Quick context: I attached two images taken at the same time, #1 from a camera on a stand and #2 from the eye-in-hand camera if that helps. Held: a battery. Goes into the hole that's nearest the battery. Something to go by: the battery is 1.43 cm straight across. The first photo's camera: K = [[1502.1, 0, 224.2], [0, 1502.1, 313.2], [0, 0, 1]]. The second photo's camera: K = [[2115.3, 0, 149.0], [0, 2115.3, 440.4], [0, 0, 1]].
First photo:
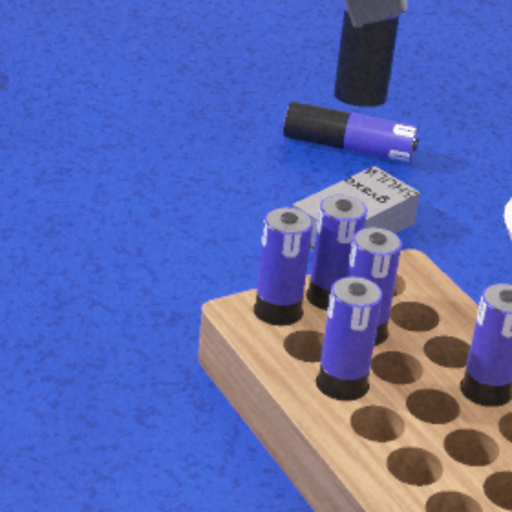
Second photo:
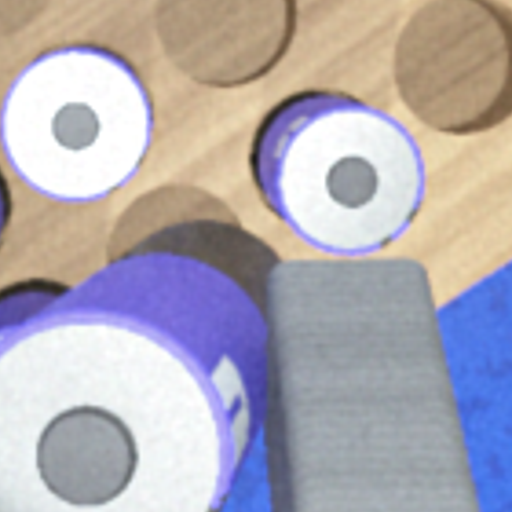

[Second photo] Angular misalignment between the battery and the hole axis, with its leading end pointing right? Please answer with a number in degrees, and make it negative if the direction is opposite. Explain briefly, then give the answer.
Leading end at (204, 317)
50 mm back along its center line: (89, 453)
If it were straight, that would be at (241, 455)
The difference has a component of 152.3 px left
At about 20.25 px/mm, that's 152.3 / 20.25 = 7.5 mm
Its tail end leans asin(7.5 / 50) = 9° that way, so its leading end points right
Final answer: 9
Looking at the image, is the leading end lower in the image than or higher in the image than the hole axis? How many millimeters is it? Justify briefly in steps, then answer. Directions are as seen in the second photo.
Leading end at (204, 317), hole at (177, 254)
Gap along the axis ≈ 84.6 mm
Pushed straight in, it lands at (176, 215)
Its miss has a component of 38.9 px toward the top of the picture
Scale that way ≈ 8.94 px/mm
Offset = 38.9 / 8.94 = 4.4 mm
Final answer: 4.4 mm higher
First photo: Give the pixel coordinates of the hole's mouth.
(309, 346)
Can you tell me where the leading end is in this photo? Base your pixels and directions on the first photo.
(360, 98)
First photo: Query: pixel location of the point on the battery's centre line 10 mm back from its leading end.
(365, 62)
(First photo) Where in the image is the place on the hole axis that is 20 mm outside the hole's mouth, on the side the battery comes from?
(316, 292)
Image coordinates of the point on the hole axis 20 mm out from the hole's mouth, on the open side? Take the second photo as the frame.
(182, 274)
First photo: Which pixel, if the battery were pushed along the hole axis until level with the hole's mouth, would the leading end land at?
(323, 347)
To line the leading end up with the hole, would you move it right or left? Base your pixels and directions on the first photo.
Left
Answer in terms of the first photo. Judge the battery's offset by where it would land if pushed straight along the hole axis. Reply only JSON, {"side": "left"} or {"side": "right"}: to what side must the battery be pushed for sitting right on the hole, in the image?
{"side": "left"}
